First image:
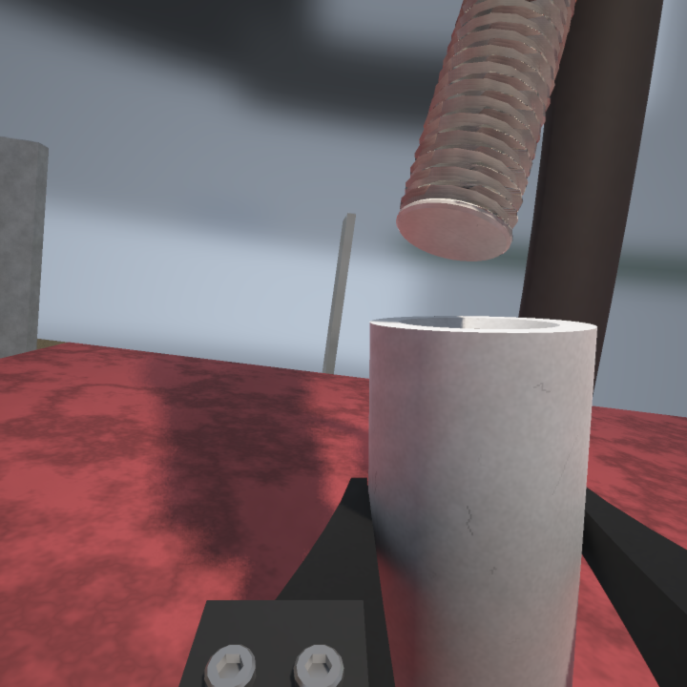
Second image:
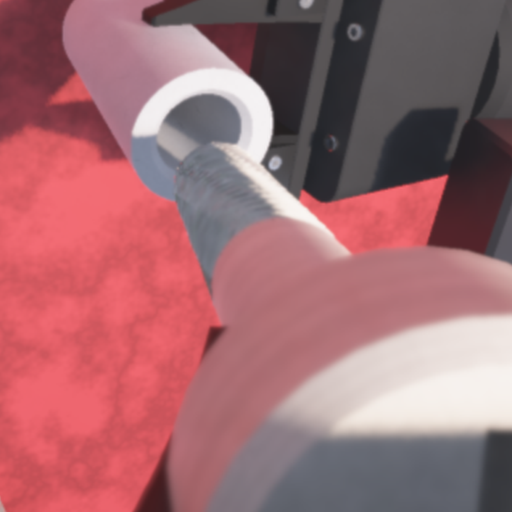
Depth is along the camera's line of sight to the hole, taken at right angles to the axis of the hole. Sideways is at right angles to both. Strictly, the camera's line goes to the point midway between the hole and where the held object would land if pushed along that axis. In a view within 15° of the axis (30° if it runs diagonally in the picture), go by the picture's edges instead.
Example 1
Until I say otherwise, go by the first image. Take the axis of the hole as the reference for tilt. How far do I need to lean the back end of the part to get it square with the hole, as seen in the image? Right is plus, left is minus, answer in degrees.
-12.5°
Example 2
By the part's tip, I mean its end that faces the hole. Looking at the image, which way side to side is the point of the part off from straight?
Left
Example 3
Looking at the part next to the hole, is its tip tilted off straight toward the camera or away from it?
Its tip is tilted off toward the camera.
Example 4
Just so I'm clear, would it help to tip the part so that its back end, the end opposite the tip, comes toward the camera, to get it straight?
Yes
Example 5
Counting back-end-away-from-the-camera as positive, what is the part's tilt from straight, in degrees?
20.4 degrees
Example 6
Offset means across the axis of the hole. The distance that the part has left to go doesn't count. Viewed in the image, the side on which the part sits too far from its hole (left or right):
Left
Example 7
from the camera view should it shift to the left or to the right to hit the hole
to the right
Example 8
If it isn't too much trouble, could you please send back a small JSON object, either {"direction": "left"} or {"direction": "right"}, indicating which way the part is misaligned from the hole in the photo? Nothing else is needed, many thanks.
{"direction": "left"}
